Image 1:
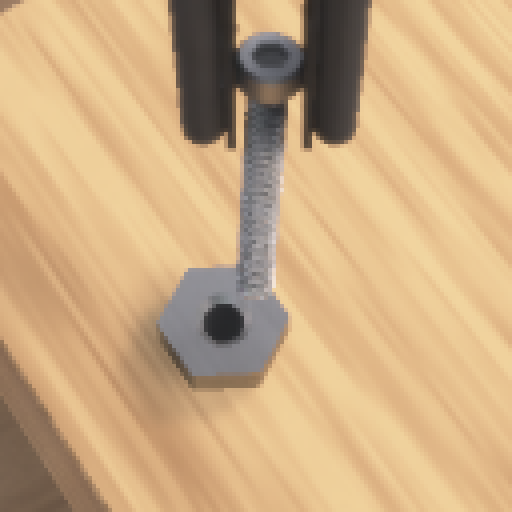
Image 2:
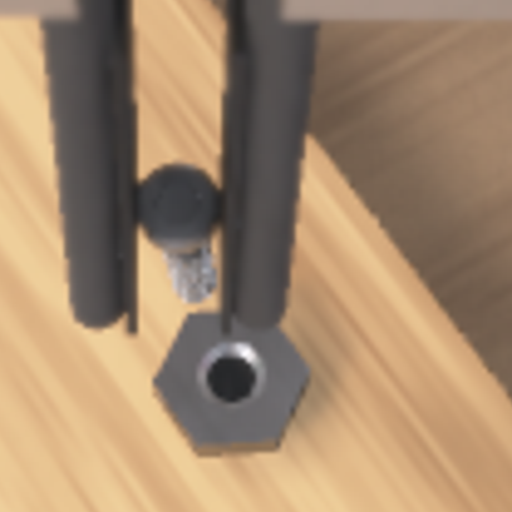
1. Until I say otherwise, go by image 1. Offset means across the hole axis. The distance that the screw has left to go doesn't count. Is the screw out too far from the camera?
No
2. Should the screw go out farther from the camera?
Yes
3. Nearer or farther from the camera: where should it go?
farther
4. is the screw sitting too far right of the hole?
yes
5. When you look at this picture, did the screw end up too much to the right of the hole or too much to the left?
right
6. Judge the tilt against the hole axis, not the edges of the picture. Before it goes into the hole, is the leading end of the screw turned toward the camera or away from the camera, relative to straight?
toward
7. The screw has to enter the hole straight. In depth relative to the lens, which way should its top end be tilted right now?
Toward the lens
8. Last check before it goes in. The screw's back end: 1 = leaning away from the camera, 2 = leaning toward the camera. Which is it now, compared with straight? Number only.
1
